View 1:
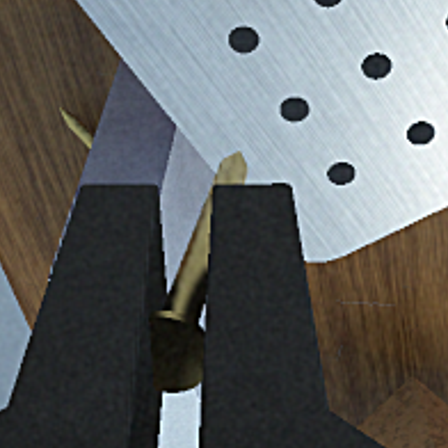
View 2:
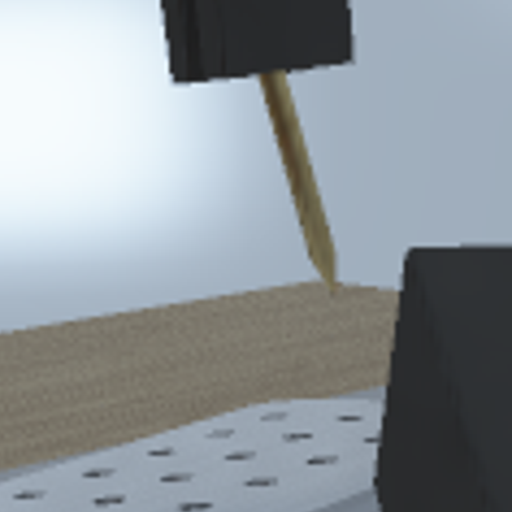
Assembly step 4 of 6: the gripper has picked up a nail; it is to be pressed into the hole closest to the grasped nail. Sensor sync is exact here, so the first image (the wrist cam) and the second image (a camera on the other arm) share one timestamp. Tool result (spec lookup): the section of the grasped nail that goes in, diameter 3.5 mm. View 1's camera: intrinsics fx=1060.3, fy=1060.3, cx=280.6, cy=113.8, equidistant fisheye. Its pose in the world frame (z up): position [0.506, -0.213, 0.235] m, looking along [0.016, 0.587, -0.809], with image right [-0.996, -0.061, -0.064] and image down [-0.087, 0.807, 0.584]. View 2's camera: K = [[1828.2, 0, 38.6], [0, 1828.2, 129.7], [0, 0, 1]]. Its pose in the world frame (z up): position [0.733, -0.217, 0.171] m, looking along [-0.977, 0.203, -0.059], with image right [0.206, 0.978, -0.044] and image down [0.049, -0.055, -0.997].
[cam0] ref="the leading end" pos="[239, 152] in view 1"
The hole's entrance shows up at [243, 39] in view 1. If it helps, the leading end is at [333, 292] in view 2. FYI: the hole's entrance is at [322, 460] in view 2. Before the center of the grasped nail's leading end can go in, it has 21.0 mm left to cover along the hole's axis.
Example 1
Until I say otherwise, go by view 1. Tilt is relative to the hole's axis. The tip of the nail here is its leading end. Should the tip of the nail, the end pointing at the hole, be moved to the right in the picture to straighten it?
No
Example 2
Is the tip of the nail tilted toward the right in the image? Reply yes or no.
yes
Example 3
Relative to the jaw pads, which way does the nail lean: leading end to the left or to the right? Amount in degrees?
right, 7 deg
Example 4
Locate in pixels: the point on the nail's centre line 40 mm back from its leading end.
[177, 325]
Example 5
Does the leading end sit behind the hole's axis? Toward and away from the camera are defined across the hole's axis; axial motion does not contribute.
yes
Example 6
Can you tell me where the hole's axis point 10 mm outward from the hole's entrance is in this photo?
[242, 77]
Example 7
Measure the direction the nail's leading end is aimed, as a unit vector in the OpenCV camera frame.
[0.10, -0.34, 0.93]
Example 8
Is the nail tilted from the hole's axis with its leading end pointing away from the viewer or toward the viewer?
away
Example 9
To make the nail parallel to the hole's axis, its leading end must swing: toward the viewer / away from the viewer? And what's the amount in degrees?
toward, 12 deg
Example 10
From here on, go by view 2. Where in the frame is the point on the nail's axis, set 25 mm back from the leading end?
[281, 108]
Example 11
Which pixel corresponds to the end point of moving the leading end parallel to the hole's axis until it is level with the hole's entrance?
[352, 455]
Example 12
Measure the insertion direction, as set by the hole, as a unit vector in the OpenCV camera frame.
[0.11, 0.99, -0.01]
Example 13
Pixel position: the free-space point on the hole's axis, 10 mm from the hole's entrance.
[313, 382]
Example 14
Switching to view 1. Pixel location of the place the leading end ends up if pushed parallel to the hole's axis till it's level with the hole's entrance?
[241, 65]
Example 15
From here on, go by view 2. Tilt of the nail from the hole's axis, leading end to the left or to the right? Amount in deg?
right, 9 deg
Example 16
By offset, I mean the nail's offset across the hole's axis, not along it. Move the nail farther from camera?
No
